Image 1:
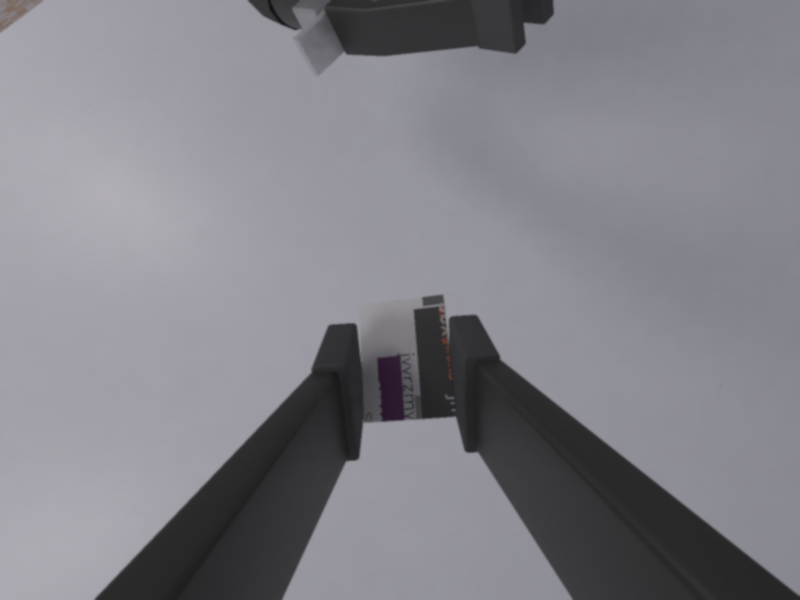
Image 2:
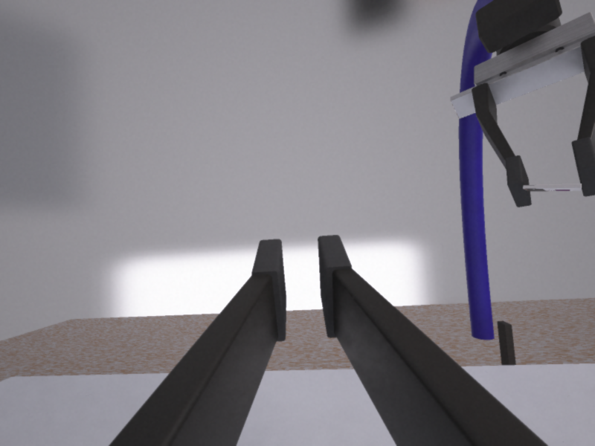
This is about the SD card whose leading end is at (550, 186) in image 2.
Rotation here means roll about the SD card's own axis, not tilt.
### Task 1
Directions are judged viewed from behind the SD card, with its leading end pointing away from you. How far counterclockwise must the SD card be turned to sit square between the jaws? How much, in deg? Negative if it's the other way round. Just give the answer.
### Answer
-12

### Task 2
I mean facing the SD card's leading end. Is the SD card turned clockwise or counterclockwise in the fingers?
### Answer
clockwise

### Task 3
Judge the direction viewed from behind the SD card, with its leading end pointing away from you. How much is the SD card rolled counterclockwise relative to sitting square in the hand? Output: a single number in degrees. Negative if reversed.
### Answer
12

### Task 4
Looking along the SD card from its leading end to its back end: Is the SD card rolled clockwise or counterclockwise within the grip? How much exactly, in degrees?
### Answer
clockwise, 12°
